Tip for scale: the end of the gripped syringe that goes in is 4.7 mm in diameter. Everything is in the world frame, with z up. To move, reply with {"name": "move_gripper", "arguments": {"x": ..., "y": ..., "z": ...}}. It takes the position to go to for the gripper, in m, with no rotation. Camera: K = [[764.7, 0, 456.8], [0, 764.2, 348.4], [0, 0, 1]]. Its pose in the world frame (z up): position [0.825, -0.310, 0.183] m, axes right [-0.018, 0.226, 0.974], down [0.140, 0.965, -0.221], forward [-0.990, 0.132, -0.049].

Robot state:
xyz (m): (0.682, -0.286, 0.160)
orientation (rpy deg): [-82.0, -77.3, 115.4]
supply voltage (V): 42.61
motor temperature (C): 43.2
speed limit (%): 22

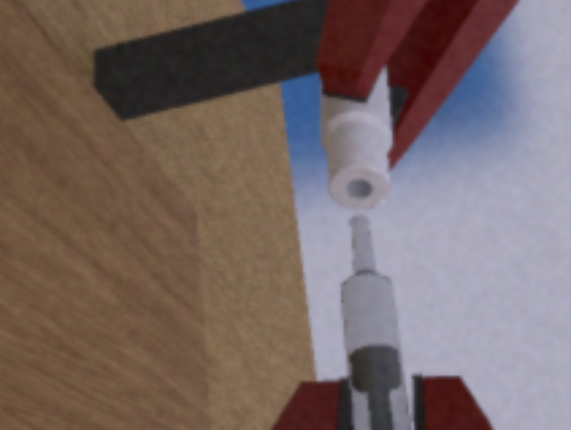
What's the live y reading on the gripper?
-0.286
